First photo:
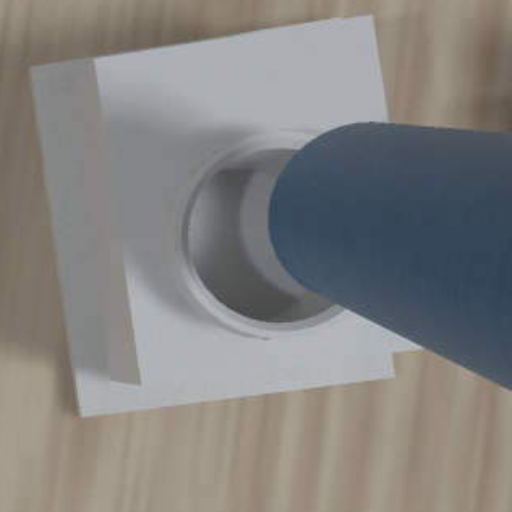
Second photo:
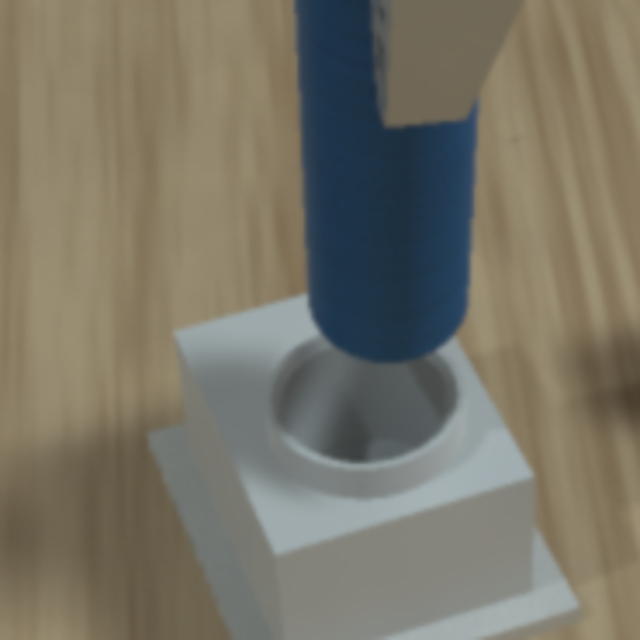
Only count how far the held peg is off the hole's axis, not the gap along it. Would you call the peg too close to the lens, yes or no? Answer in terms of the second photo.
No

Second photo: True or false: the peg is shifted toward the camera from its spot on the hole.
False

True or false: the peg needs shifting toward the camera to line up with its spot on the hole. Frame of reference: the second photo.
True

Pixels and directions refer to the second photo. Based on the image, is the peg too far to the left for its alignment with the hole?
No

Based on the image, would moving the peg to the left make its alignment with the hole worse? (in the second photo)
No

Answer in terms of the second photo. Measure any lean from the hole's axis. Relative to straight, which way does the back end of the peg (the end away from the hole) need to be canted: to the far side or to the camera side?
Far side

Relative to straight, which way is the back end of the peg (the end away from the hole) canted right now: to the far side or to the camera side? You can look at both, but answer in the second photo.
Camera side

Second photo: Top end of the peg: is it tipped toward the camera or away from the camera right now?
toward

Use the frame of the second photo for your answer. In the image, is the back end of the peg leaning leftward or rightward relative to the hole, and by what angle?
Rightward, 2°

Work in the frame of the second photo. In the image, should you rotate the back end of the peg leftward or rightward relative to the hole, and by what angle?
Leftward, 2°
